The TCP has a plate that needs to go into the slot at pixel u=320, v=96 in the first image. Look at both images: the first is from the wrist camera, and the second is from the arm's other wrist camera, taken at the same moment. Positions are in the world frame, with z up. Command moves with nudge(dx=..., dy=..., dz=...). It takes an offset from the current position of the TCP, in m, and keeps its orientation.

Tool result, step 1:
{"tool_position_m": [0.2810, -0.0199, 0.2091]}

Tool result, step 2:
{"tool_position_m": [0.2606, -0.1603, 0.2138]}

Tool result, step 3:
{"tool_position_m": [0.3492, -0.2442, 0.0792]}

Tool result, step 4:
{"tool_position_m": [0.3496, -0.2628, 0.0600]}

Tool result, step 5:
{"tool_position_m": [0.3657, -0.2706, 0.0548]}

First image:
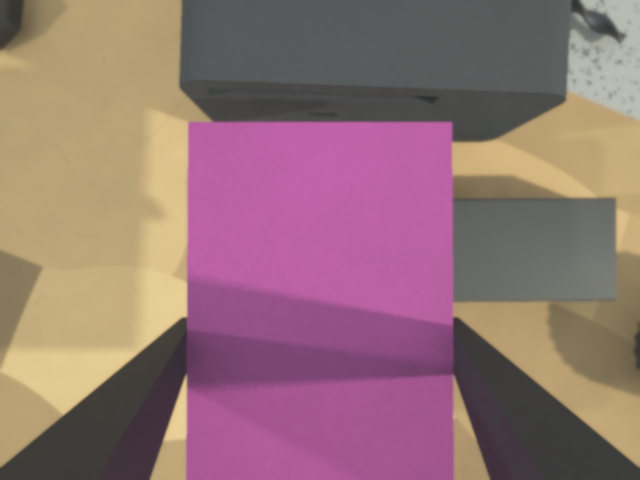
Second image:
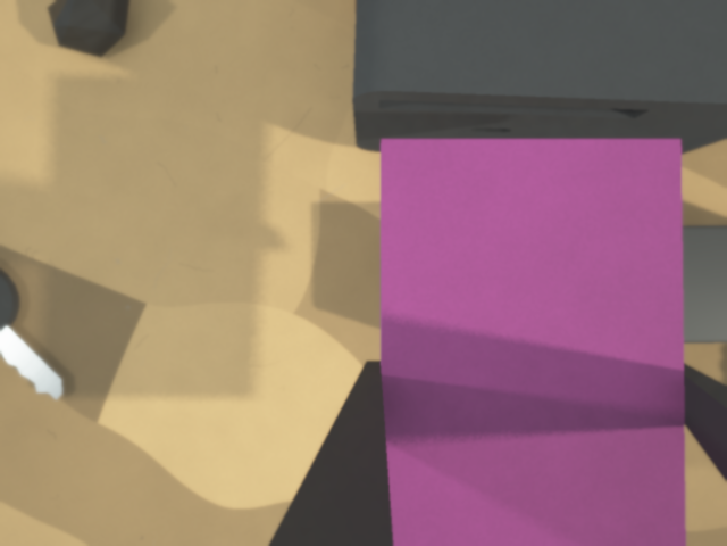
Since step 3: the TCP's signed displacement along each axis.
[0.0165, -0.0264, -0.0244]
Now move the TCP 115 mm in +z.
nudge(dx=0.0000, dy=0.0000, dz=0.1150)
